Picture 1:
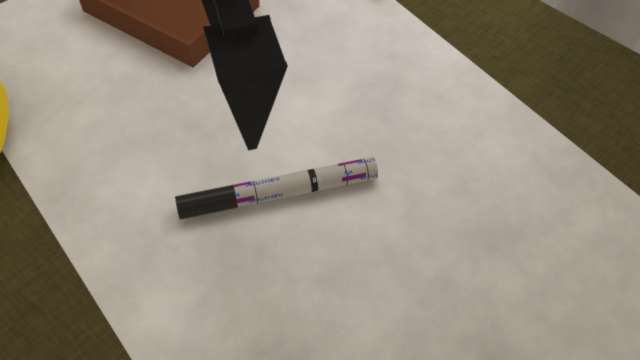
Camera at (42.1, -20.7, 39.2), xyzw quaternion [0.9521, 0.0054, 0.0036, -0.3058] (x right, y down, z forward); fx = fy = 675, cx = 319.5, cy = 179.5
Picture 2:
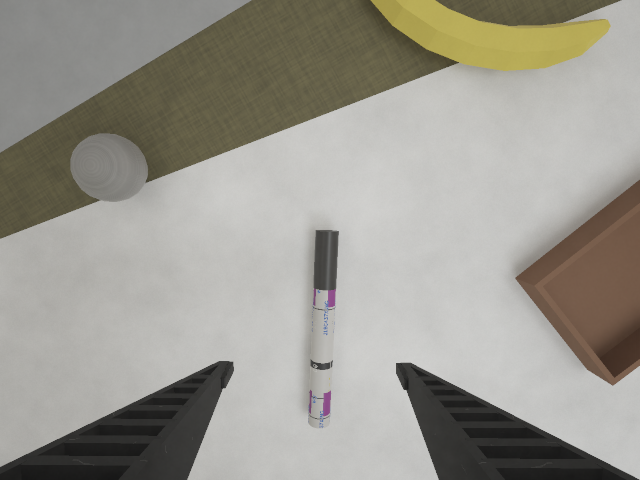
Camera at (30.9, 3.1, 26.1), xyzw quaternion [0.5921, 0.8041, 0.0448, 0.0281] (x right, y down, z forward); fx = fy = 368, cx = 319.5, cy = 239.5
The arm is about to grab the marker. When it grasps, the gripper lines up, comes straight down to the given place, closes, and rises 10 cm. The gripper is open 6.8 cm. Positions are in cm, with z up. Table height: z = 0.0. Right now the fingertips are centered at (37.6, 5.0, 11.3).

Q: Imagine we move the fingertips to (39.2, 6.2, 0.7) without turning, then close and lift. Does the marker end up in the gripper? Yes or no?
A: Yes

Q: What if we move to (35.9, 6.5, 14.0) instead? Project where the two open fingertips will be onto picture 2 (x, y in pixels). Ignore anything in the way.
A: (269, 367) and (467, 369)

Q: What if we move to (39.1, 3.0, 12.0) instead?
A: (169, 395) and (338, 396)

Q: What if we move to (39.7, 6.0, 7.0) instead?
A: (259, 371) and (383, 373)

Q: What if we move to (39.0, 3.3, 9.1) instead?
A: (202, 362) and (343, 364)
